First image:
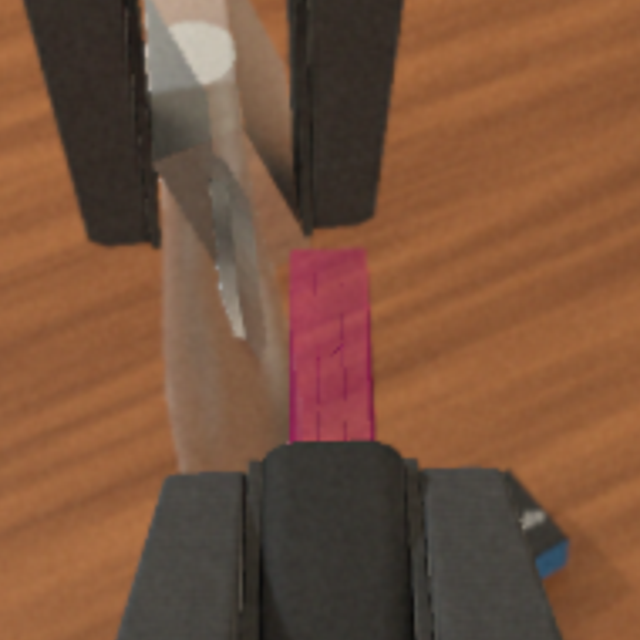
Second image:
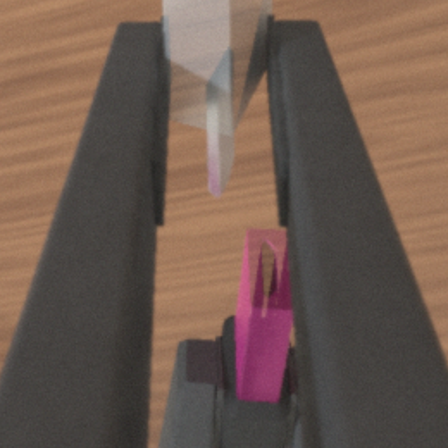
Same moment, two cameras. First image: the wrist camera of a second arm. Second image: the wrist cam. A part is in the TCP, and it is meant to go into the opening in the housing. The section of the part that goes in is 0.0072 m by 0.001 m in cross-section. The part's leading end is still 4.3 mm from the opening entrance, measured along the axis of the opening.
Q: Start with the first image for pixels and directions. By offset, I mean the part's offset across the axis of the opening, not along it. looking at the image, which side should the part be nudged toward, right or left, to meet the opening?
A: right
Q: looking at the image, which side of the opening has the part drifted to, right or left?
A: left
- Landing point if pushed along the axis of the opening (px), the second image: (220, 212)
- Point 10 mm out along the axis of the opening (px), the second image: (279, 205)
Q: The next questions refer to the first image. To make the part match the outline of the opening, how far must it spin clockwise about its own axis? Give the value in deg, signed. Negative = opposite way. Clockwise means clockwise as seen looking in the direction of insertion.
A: -21.3
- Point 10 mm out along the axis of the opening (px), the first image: (327, 214)
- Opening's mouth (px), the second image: (270, 267)
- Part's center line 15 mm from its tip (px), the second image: (221, 91)
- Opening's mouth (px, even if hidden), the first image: (329, 312)
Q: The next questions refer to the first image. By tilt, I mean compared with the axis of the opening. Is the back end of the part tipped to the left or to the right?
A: left
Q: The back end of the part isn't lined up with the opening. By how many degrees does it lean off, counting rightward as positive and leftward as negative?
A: -5.3°
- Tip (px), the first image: (250, 352)
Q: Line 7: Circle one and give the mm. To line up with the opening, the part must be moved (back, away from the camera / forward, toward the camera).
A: Forward, toward the camera, 7.9 mm
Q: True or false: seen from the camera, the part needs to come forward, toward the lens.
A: True
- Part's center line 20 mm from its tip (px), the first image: (230, 172)
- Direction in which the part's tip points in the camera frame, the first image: [0.08, 0.66, -0.75]
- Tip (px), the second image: (223, 186)
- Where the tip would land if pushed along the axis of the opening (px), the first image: (249, 397)
